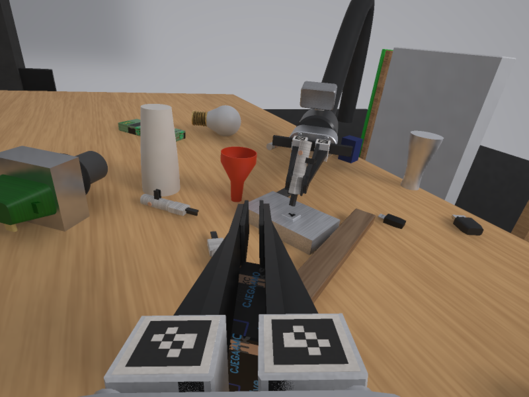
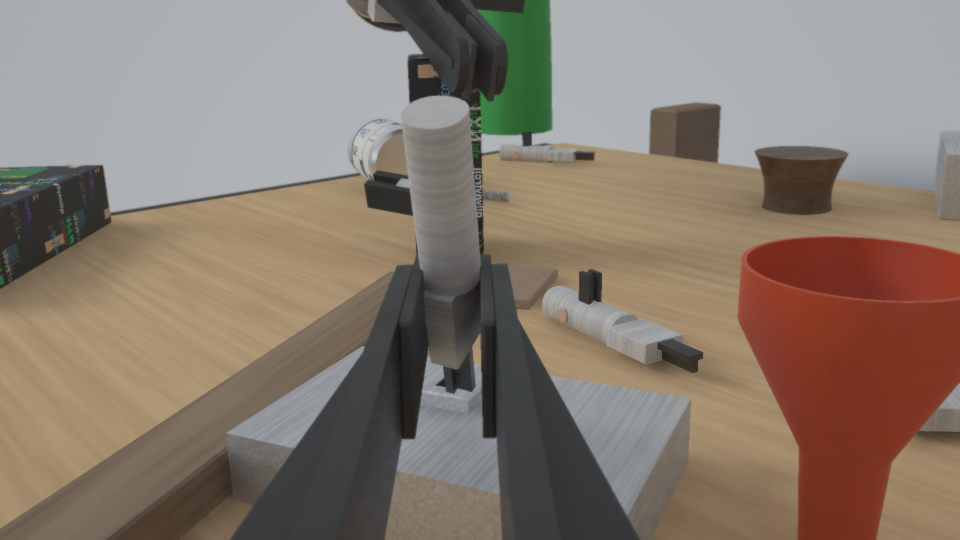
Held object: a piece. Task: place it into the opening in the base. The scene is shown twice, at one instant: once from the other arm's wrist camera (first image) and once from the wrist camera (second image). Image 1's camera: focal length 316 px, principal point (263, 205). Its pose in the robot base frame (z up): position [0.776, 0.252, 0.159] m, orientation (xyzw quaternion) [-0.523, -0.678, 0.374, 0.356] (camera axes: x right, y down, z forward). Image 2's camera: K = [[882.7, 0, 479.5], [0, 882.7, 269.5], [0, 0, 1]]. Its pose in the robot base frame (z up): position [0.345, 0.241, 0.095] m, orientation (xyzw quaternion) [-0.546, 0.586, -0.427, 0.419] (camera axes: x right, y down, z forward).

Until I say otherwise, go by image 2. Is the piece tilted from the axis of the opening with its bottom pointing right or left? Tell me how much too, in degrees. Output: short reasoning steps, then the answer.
Bottom at (462, 386)
50 mm back along its center line: (441, 173)
If it were straight, that would be at (454, 137)
The difference has a component of 14.4 px left
At about 5.7 px/mm, that's 14.4 / 5.7 = 2.5 mm
Its top leans asin(2.5 / 50) = 3° that way, so its bottom points right
Answer: right, 3°

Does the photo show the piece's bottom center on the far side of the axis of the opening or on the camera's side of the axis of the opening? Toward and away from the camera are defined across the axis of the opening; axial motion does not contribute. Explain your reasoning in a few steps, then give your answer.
Image 2: bottom at (462, 386), opening at (454, 382)
Image 1: bottom at (291, 205), opening at (291, 214)
Let g be the gap along the axis, d the offset away from image 2's camera, and s the offset to the right in image 2
s ≈ 1.8 mm
In image 2 it looks -1.0 mm out along the axis: 0.92 g + 0.4 d = -1.0
In image 1 it looks 8.3 mm out along the axis: 0.88 g - 0.48 d + 0.03 s = 8.3
Solving: g = 3.6 mm, d = -10.7 mm
Answer: camera's side

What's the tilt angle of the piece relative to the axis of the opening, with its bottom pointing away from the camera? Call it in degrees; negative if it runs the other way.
+21
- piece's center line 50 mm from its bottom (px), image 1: (303, 153)
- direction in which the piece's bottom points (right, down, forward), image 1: [-0.21, 0.97, 0.13]
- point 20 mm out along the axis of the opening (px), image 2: (450, 293)
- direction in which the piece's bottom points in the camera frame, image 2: [0.06, 0.79, 0.61]
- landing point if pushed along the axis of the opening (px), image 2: (463, 403)
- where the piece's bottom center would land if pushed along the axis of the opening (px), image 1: (291, 209)

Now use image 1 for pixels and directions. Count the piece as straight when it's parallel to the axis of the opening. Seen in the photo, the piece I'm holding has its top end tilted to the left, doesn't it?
No

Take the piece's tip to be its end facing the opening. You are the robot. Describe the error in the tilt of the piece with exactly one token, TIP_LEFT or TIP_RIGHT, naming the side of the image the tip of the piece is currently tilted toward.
TIP_LEFT
